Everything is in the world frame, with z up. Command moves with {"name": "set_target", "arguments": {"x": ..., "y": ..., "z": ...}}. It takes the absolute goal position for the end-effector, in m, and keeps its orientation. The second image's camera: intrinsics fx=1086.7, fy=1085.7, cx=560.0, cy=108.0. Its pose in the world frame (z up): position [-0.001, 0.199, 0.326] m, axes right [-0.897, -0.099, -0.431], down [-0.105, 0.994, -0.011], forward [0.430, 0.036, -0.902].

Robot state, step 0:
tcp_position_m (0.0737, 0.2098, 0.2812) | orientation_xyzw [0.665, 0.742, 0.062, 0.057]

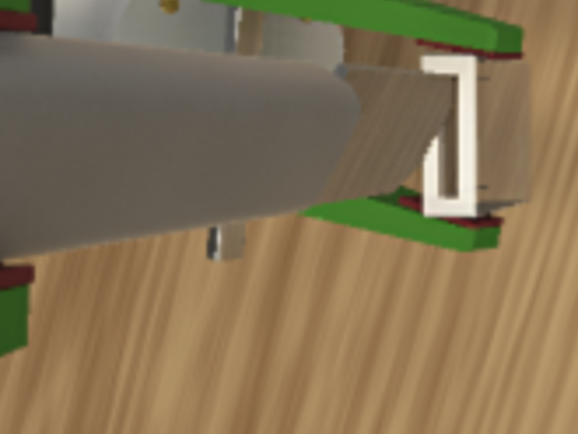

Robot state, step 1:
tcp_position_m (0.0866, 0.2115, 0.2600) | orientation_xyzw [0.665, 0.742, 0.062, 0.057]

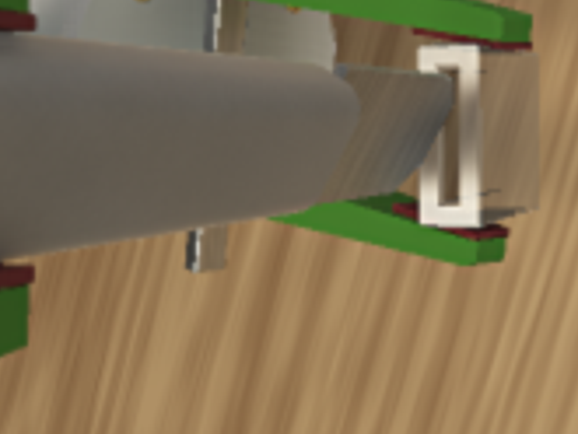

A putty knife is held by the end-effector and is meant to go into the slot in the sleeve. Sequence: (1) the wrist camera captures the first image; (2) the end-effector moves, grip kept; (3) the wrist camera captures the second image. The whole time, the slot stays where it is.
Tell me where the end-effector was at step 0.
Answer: (0.0737, 0.2098, 0.2812)
